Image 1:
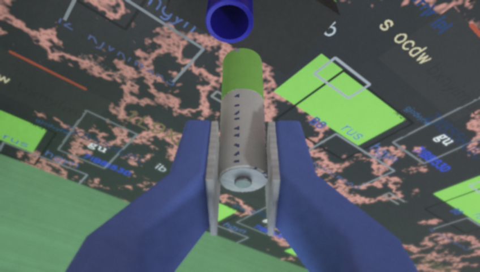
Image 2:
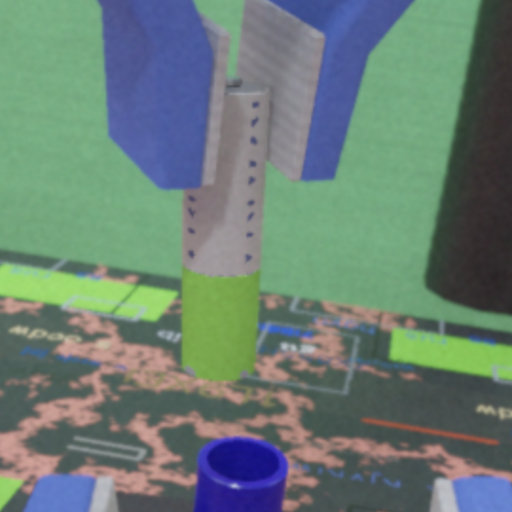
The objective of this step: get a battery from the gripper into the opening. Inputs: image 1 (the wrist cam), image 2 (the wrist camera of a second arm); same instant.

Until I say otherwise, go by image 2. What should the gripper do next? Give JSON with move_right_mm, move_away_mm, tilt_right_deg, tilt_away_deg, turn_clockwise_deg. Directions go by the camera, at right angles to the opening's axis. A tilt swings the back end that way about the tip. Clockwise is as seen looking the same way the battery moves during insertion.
{"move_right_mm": 6.8, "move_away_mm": -1.4, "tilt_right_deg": 3, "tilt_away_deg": -4, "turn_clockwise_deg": 0}
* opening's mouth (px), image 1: [229, 22]
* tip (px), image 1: [242, 63]
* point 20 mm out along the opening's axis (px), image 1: [227, 52]
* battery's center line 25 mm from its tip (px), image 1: [242, 114]
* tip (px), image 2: [218, 367]
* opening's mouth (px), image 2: [243, 460]
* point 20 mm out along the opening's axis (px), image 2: [253, 374]
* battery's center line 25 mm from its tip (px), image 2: [222, 238]
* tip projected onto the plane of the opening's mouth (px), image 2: [211, 453]
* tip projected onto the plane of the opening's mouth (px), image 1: [242, 33]
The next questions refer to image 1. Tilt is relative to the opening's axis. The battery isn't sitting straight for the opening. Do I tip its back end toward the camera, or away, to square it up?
Toward
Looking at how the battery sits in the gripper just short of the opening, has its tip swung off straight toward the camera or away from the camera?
Its tip has swung 5° toward the camera.
